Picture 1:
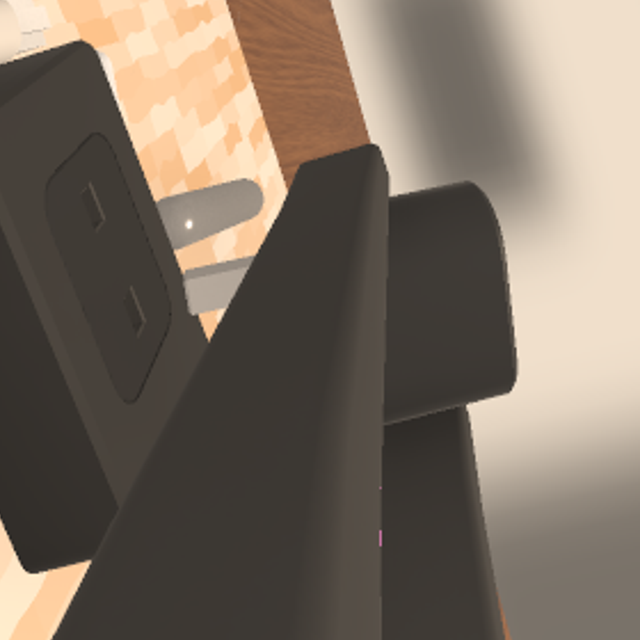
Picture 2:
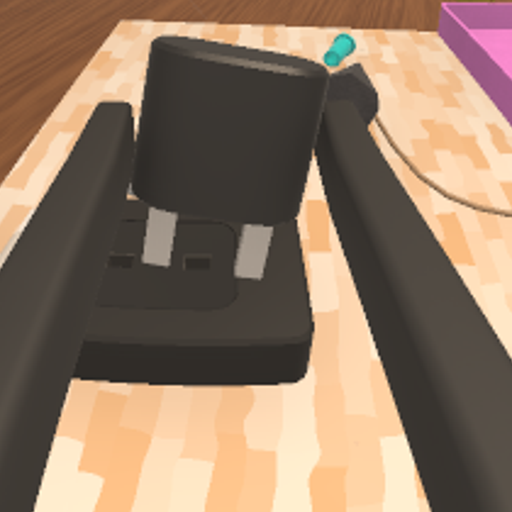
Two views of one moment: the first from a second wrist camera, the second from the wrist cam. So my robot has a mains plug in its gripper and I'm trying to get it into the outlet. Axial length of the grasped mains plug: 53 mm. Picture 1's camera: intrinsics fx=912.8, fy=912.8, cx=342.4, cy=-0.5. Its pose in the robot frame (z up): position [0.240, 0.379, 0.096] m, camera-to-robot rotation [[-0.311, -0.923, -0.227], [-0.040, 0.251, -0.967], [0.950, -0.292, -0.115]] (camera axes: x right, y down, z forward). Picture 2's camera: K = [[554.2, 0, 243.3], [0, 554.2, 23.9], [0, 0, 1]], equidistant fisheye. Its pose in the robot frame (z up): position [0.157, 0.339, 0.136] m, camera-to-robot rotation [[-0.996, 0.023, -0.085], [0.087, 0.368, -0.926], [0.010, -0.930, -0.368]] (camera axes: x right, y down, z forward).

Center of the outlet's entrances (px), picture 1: (114, 259)
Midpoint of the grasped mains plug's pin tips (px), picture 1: (196, 353)
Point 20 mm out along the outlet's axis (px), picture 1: (214, 231)
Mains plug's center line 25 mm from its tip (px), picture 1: (339, 319)
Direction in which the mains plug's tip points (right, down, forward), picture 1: [-0.97, 0.16, -0.18]
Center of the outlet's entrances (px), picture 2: (158, 261)
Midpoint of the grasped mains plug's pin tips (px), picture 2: (201, 268)
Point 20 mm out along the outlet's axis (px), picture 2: (152, 208)
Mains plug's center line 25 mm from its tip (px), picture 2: (219, 175)
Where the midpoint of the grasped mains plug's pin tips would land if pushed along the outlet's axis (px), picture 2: (204, 309)
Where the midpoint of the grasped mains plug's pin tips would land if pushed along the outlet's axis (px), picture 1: (110, 375)

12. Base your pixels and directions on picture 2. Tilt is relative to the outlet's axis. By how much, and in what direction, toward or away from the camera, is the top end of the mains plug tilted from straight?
14° away from the camera

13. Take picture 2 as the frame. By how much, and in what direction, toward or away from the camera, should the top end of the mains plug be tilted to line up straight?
14° toward the camera

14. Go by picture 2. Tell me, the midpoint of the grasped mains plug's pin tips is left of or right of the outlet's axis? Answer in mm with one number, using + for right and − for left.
+10.9

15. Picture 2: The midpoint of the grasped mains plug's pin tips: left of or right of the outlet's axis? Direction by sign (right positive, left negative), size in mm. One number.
+10.9

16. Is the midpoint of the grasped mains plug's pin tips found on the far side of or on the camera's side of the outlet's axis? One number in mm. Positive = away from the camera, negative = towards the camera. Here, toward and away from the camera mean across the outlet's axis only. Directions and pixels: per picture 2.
-18.7

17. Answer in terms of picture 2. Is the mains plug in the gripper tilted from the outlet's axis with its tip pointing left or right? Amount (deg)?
12° left
